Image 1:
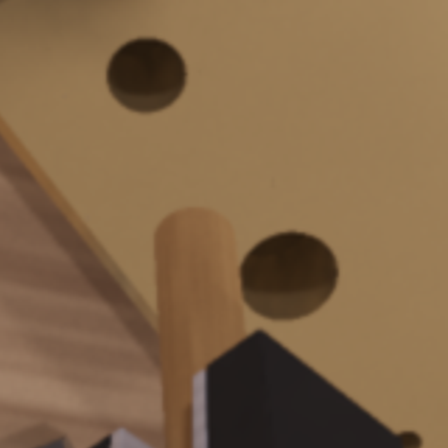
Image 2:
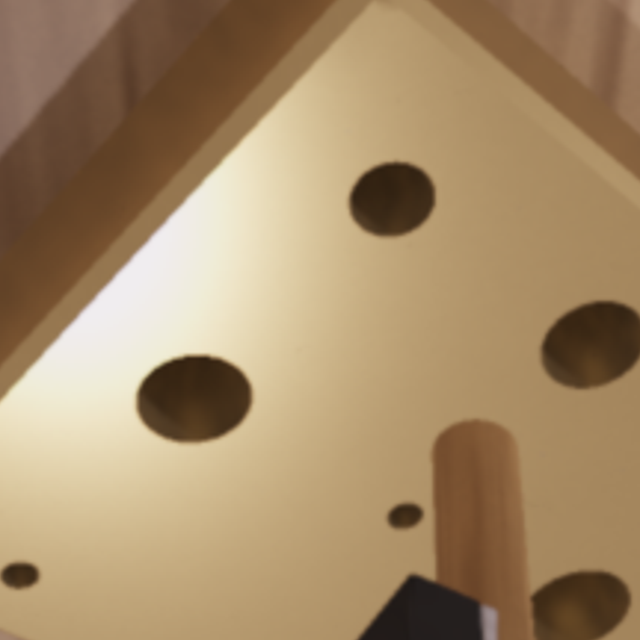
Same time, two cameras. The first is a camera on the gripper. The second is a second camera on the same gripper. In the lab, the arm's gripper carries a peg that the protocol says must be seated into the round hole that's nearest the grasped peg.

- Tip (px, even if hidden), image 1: (194, 234)
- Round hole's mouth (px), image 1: (146, 75)
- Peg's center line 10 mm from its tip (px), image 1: (200, 314)
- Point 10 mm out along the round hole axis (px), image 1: (157, 119)
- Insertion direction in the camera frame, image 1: [-0.21, -0.58, 0.79]
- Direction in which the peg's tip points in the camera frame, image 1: [-0.12, -0.72, 0.69]
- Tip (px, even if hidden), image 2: (474, 446)
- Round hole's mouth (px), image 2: (392, 200)
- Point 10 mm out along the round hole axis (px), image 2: (416, 268)
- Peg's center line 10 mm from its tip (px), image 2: (480, 536)
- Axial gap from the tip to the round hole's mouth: 32.0 mm
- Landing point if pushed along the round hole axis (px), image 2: (391, 206)
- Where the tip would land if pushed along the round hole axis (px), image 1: (153, 78)
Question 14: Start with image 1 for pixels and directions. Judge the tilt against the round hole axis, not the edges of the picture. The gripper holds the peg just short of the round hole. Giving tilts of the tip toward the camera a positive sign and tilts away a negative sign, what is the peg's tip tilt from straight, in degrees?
+9°
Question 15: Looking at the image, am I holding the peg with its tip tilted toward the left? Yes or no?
No
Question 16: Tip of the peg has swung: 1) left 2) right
2
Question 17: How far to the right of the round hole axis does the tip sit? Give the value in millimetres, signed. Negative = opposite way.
0.5
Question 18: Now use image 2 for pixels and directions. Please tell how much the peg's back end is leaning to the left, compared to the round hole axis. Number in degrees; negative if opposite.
10
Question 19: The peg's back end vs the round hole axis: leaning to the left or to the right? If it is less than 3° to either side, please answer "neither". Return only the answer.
Left
